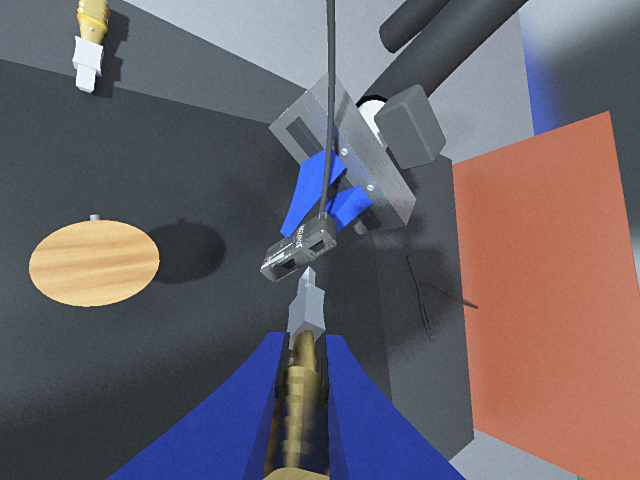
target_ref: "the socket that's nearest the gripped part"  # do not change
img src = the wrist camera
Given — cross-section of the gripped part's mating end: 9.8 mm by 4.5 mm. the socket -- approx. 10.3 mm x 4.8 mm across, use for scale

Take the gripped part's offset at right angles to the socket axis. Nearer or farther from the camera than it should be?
nearer

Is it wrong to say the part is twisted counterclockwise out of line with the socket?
No

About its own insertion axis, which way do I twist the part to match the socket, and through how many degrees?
Clockwise, through 19 degrees.

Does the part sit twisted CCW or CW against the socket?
It sits twisted 19° CCW.

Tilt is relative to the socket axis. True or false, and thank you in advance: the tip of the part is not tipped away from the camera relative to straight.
False

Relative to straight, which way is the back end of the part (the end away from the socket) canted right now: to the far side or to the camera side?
Camera side

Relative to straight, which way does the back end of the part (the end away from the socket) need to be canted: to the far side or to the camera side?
Far side

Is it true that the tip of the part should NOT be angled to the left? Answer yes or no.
yes

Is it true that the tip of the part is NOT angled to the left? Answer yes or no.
no

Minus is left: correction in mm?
4 mm

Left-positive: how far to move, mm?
-4 mm

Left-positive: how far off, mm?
4 mm
